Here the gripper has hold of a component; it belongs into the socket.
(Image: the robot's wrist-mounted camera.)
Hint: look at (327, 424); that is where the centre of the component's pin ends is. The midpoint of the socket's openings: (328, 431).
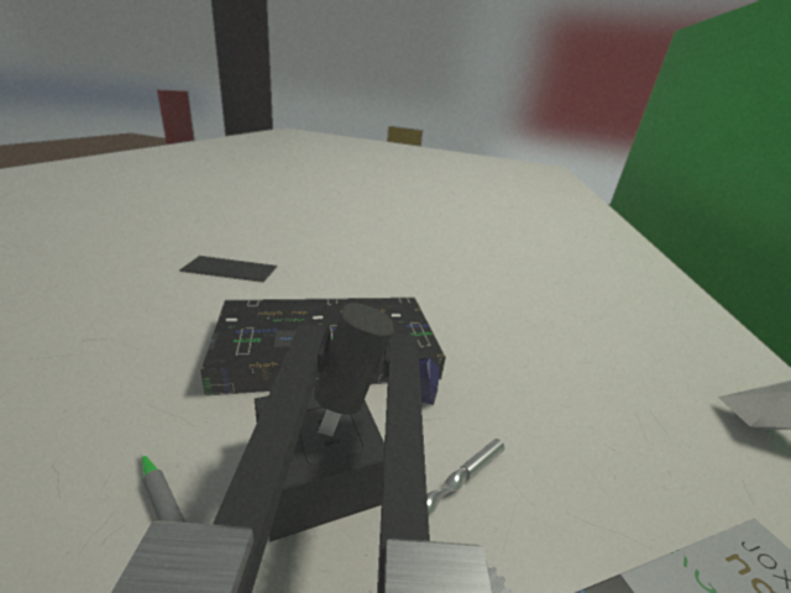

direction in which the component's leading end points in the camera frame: [-0.35, 0.88, 0.31]
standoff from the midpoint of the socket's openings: 5 mm
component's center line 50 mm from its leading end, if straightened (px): (329, 330)
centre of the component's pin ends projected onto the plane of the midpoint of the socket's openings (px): (327, 432)
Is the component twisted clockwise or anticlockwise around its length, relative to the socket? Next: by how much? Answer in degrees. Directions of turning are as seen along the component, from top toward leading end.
clockwise, 23.2°
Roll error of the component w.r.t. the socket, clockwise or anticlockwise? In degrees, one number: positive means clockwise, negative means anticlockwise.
+23.2
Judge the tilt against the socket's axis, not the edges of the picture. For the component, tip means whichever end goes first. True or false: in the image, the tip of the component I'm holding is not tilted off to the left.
False
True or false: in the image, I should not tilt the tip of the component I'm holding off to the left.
True
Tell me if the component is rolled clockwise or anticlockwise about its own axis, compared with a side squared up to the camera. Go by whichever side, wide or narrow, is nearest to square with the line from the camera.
anticlockwise
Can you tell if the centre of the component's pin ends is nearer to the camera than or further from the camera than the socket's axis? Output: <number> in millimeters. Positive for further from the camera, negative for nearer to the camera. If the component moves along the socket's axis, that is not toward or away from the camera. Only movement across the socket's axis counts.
-1
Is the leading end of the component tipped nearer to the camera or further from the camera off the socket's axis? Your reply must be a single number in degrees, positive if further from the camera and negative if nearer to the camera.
-6.9
